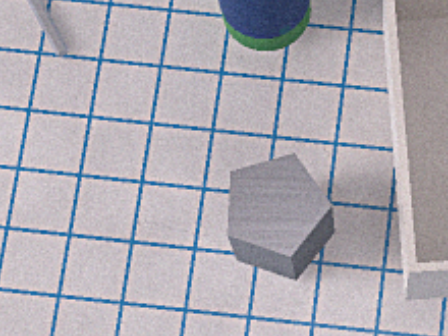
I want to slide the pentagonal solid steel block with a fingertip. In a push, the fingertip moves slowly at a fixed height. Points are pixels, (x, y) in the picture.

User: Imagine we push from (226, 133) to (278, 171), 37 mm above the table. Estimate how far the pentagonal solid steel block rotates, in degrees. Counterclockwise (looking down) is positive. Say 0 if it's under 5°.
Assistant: -14
